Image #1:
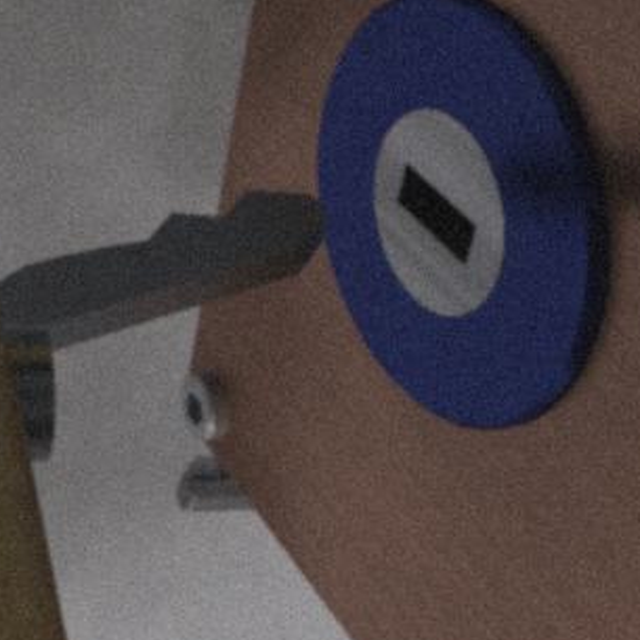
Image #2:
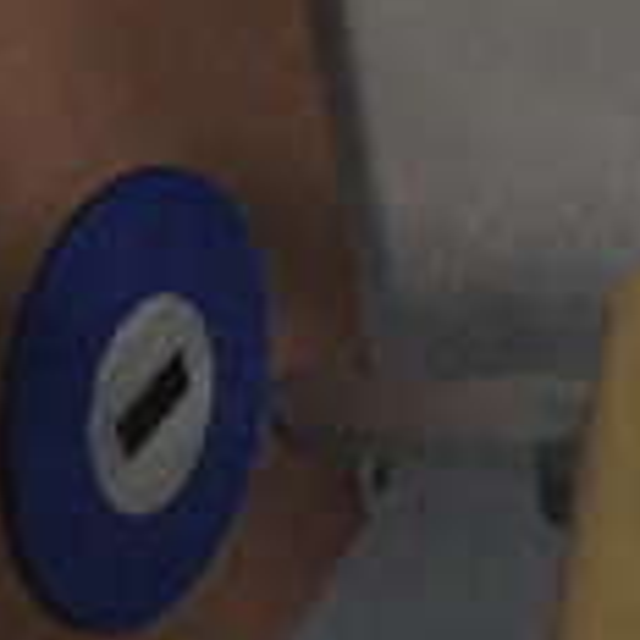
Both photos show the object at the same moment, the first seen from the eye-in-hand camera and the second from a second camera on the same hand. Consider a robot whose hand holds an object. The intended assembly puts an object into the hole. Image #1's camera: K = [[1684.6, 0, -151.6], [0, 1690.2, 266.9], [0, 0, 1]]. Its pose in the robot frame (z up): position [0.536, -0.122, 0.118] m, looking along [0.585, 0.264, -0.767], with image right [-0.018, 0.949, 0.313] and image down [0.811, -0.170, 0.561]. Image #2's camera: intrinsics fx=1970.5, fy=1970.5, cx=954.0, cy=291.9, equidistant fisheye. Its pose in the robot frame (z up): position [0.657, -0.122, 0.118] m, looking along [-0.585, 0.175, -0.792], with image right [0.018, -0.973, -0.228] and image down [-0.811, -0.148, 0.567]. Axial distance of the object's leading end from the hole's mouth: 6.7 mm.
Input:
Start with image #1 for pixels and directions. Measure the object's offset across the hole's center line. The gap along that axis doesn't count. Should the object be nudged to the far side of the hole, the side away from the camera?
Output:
No

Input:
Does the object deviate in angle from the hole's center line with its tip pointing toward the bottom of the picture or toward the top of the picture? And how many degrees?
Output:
up, 6°

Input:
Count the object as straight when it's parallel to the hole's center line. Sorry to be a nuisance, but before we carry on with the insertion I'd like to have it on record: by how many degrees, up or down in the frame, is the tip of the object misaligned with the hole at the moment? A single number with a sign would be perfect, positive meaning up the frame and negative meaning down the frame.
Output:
+6°
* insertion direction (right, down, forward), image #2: [-0.97, -0.15, 0.17]
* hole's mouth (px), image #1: x=436, y=213
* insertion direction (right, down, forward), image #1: [0.95, -0.17, 0.26]
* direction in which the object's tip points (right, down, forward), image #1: [0.94, -0.28, 0.17]
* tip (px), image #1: x=317, y=216

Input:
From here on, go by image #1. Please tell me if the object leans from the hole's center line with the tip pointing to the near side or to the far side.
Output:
near side
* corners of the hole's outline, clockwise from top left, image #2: x=179, y=346, x=190, y=386, x=126, y=465, x=114, y=424
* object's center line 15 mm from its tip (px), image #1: x=82, y=288
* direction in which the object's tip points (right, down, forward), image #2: [-0.97, -0.03, 0.25]
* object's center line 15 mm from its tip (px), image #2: x=514, y=416
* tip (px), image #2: x=272, y=401
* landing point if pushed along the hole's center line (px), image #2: x=170, y=380
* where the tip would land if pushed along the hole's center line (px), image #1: x=416, y=198
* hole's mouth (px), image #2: x=153, y=405

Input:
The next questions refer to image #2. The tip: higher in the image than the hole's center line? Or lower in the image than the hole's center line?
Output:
higher

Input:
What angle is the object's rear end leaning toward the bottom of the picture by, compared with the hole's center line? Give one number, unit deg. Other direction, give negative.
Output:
-6

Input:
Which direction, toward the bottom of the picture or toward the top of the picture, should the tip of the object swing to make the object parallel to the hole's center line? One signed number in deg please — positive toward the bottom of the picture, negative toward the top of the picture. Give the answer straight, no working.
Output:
-6
